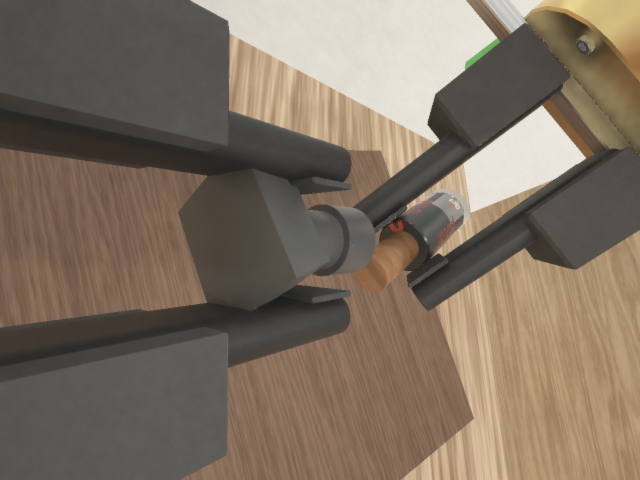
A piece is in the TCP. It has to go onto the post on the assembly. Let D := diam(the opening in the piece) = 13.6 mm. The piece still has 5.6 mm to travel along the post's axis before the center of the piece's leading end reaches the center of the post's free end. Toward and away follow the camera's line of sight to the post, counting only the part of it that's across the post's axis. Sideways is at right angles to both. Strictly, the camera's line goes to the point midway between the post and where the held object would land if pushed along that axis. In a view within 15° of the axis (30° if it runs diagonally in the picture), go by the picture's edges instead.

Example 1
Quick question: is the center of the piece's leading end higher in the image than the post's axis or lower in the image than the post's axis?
Higher
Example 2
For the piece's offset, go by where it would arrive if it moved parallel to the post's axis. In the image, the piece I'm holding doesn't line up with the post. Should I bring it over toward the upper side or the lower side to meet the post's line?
lower
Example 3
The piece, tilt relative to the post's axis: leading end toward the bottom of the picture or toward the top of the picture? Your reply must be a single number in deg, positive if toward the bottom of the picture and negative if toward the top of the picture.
18
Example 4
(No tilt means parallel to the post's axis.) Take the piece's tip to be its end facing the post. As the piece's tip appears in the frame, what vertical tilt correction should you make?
Tip tilted up
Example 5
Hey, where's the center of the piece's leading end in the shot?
[347, 240]
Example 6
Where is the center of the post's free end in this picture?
[369, 274]
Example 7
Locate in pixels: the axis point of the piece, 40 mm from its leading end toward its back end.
[242, 239]
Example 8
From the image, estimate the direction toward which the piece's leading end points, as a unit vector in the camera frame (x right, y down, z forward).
[0.65, 0.00, 0.76]
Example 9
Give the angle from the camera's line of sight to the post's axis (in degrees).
40°
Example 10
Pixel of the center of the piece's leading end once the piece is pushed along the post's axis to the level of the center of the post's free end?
[357, 234]
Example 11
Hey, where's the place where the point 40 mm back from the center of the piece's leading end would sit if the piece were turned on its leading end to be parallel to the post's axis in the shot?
[253, 302]
